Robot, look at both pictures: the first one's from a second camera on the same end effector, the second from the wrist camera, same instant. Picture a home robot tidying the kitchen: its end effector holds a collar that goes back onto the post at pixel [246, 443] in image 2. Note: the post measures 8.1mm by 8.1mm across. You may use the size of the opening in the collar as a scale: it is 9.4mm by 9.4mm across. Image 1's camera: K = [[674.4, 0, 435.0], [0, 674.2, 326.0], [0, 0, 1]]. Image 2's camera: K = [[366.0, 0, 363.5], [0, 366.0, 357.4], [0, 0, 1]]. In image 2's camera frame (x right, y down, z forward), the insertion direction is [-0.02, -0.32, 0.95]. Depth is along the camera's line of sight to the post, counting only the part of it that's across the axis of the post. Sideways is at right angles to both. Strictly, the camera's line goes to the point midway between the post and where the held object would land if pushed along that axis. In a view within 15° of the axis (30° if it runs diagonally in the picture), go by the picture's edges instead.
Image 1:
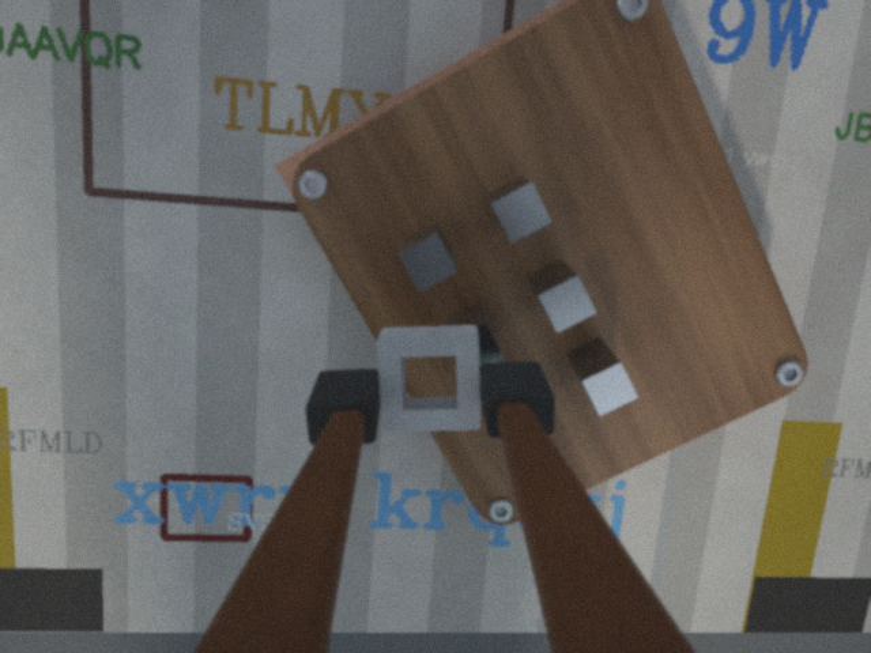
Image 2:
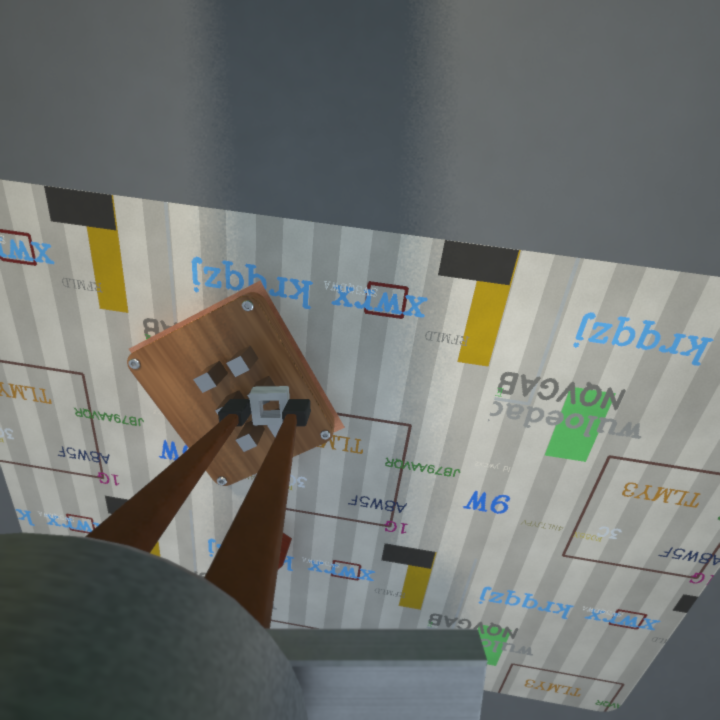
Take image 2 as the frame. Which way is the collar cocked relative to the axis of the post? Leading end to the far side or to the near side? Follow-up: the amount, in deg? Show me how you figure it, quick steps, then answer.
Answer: If it were straight, the collar would be seen about 29° from end-on
It's seen about 31° from end-on
Its back end leans 31 - 29 = 2° to the far side, so its leading end points to the near side
Final answer: 2° to the near side
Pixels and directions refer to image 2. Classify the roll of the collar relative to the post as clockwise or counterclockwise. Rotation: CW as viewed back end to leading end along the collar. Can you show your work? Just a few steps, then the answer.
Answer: Across its leading end, its midline runs from (254, 402) to (290, 401)
Matched to the post, that would run from (257, 408) to (287, 394)
So it's rolled about 26° clockwise
Final answer: Clockwise
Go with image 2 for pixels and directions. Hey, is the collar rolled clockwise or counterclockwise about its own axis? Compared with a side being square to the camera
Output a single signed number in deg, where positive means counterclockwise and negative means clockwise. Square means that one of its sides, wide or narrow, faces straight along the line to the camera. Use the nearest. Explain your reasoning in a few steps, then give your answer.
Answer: Across its leading end, its midline runs from (254, 402) to (290, 401)
Square to the camera, that would run from (255, 396) to (289, 407)
So it's rolled about 22° counterclockwise
Final answer: 22
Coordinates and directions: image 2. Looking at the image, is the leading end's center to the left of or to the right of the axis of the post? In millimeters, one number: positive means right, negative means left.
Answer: 2.2
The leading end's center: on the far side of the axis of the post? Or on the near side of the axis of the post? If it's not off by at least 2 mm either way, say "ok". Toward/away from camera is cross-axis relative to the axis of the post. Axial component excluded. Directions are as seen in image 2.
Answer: Near side
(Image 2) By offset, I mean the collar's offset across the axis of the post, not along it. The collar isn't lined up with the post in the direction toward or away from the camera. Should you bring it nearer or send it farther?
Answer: Farther
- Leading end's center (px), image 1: (431, 372)
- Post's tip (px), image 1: (521, 213)
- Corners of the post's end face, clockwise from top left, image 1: (491, 203), (532, 181), (552, 222), (511, 243)
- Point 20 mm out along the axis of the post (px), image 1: (537, 226)
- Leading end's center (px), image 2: (272, 401)
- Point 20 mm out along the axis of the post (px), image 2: (234, 466)
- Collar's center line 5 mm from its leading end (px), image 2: (270, 407)
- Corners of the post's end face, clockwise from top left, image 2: (235, 440), (248, 433), (257, 445), (243, 451)
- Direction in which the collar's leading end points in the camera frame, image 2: [-0.05, -0.39, 0.92]
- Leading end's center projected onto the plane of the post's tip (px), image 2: (275, 395)
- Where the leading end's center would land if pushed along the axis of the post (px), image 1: (431, 360)
